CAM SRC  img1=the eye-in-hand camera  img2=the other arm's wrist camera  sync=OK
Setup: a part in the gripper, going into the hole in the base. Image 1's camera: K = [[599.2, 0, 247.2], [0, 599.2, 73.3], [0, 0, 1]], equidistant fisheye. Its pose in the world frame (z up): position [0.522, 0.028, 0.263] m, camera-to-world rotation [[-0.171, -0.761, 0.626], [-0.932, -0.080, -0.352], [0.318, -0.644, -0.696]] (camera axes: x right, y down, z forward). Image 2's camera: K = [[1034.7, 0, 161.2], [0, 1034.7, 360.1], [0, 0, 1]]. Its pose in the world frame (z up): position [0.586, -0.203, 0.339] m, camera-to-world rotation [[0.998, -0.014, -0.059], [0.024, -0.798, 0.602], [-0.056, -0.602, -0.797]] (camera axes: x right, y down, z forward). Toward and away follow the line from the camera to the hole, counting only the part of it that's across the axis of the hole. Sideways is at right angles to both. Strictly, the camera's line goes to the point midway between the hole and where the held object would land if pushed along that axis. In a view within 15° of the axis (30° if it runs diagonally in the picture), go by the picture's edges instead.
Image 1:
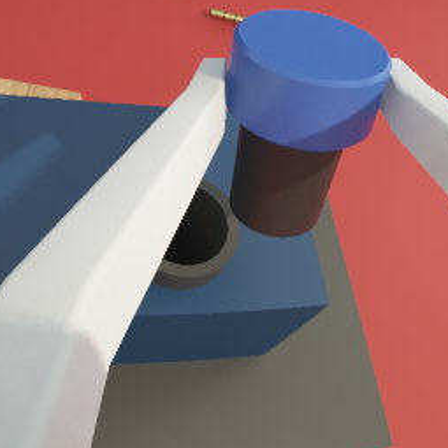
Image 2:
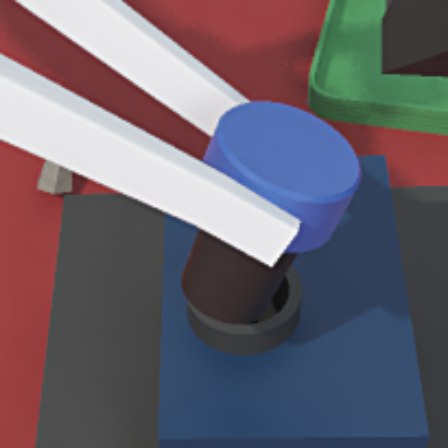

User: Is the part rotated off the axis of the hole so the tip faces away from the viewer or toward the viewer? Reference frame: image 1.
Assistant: Toward

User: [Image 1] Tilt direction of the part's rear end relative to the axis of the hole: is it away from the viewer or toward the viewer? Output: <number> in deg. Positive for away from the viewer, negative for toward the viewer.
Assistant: 13

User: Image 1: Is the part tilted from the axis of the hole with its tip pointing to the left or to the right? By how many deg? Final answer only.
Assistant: Right, 16°

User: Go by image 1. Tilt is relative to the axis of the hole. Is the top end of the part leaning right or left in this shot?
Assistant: Left.
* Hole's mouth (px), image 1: [183, 222]
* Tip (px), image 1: [274, 205]
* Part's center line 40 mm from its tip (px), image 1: [309, 65]
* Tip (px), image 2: [224, 290]
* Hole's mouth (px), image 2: [243, 289]
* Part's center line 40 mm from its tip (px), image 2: [281, 167]
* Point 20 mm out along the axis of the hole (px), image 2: [244, 238]
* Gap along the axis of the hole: 20 mm
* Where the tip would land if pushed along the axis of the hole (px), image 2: [224, 340]
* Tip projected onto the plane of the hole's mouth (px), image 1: [248, 240]

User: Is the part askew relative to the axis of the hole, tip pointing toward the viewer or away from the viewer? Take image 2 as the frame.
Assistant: Toward

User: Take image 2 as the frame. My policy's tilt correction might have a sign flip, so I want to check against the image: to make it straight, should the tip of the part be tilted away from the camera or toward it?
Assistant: The tip should be tilted away from the camera.

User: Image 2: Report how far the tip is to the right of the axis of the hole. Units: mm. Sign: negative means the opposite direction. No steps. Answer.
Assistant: -5
